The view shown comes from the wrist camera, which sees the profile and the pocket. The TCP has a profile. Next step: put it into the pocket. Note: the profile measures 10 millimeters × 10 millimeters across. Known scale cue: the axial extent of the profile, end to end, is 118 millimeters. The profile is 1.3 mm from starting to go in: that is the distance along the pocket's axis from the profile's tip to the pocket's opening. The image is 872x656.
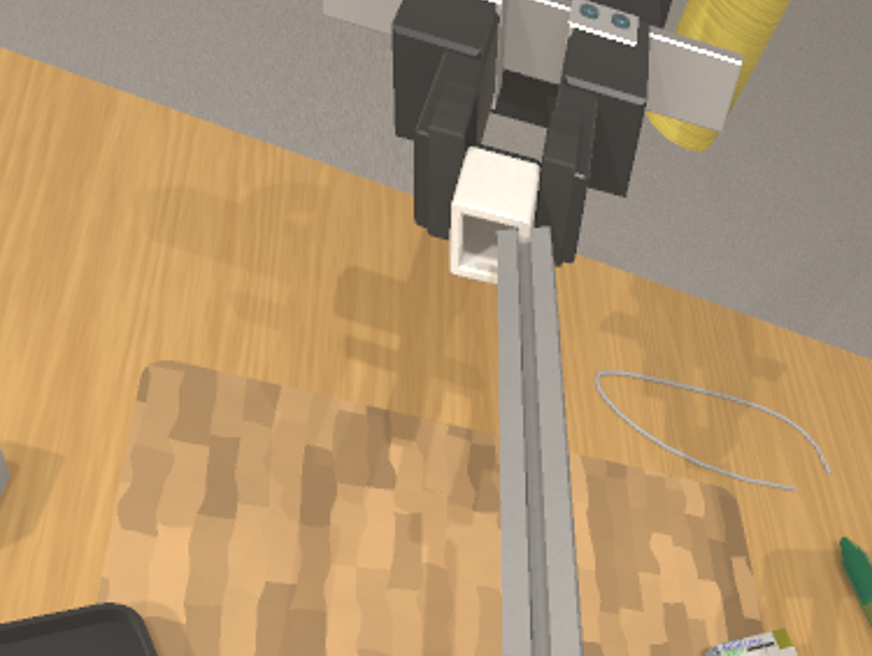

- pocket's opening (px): (488, 248)
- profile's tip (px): (527, 253)
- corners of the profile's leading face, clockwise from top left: (496, 230), (549, 226), (555, 275), (506, 278)
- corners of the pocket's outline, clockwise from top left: (462, 216), (517, 230), (512, 279), (460, 267)
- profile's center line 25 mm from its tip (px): (531, 337)
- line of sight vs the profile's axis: 32°
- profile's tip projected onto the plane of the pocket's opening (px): (527, 249)
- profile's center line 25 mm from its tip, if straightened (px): (512, 333)
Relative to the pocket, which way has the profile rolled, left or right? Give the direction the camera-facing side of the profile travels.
left
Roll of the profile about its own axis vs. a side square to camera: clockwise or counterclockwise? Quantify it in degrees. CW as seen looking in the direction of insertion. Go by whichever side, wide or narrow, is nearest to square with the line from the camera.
6° counterclockwise
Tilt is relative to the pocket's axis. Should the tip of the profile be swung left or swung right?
It should be swung right.
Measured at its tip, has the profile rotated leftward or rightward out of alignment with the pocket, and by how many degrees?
Leftward, 7°
